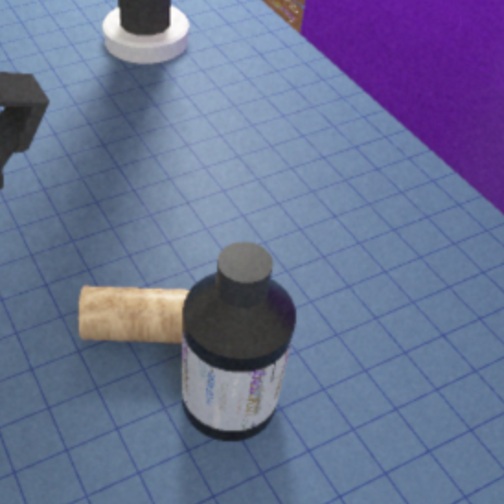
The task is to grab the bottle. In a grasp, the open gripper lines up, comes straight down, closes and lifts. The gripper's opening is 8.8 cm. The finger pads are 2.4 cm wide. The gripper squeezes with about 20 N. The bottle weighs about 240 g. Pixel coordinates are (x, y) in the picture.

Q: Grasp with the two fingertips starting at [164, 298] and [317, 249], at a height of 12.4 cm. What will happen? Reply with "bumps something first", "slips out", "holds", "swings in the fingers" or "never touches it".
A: holds
